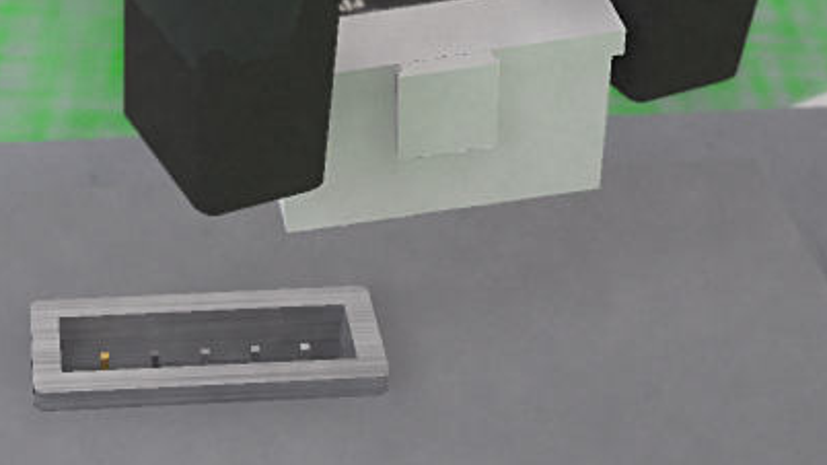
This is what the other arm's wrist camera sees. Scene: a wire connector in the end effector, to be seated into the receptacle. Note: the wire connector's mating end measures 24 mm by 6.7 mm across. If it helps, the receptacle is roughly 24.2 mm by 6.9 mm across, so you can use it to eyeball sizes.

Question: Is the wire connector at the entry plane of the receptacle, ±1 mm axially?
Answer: no
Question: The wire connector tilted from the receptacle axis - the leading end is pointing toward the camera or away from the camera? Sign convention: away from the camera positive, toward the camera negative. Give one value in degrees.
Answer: 1.7
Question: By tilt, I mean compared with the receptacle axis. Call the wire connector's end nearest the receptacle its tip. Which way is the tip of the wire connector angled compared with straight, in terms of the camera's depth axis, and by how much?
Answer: Away from the camera, 1.7°
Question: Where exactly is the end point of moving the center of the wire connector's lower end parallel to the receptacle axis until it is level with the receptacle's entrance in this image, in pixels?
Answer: (413, 317)
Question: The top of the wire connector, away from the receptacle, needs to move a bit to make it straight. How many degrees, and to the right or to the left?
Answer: 6.5° to the right
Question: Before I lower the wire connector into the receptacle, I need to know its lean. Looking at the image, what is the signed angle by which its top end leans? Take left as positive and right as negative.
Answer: 6.5°
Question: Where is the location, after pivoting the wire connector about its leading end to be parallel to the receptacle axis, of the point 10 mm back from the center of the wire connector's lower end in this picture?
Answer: (449, 77)
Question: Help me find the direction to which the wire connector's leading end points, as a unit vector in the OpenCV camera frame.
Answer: [0.14, 0.72, 0.68]
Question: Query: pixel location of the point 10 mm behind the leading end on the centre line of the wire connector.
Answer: (434, 79)
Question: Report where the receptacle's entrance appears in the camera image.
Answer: (205, 337)
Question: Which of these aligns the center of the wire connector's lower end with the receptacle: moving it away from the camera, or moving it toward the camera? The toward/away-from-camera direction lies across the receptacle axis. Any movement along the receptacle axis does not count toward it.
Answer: toward
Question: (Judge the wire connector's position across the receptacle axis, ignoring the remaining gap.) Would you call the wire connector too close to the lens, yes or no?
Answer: No
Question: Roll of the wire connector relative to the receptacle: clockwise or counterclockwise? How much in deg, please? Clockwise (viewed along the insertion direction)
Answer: counterclockwise, 0.5°
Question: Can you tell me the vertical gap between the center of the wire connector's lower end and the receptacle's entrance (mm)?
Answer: 13.4 mm
